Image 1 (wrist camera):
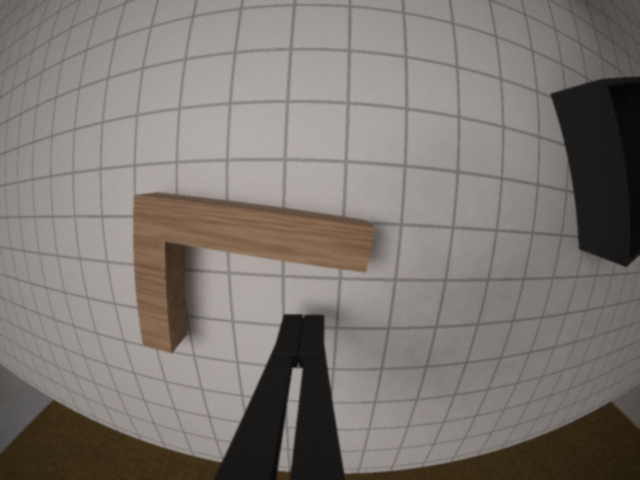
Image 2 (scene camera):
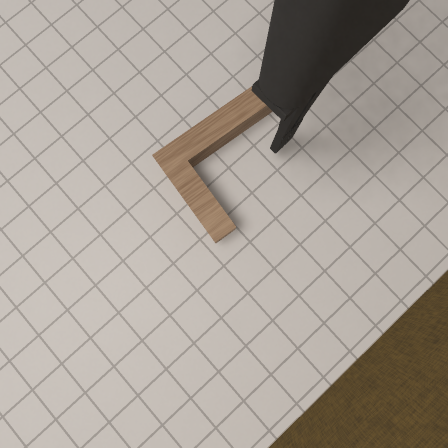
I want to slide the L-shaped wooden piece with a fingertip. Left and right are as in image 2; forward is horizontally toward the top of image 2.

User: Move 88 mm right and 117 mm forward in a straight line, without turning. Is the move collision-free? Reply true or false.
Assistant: true
